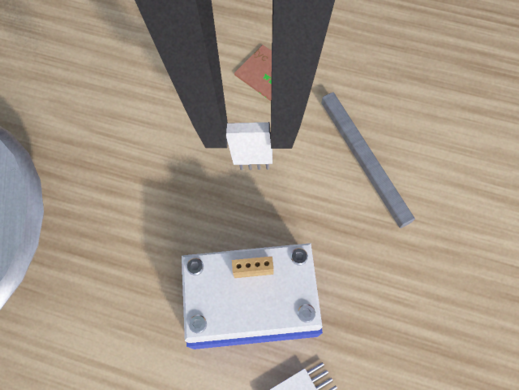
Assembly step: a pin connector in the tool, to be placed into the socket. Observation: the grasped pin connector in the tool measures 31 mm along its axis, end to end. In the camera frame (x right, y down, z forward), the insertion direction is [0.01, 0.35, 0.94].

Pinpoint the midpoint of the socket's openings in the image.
(252, 264)
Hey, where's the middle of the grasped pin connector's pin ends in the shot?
(254, 168)
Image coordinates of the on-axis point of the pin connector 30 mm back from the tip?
(248, 129)
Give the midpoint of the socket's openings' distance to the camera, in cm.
18.1 cm
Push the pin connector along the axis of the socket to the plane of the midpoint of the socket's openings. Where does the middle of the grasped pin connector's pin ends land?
(254, 168)
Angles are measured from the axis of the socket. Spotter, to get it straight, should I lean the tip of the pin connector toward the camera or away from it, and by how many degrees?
Away from the camera, 3°
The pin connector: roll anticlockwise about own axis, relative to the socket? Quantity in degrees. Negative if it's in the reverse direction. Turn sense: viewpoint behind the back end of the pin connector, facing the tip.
-6
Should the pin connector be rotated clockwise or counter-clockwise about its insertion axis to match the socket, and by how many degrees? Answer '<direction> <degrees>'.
counter-clockwise 6
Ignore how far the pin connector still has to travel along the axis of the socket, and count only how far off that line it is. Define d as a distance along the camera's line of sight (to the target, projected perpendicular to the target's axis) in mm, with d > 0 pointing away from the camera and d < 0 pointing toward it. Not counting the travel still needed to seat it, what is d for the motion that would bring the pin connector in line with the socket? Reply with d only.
-39
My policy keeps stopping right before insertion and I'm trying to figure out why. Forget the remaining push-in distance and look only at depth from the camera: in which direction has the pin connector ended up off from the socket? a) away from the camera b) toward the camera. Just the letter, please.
a
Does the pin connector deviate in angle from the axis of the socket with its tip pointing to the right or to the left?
Right
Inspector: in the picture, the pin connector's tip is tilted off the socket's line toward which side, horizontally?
Right
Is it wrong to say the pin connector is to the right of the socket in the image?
No
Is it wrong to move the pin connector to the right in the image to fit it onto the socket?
Yes
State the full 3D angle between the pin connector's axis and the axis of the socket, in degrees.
4 deg
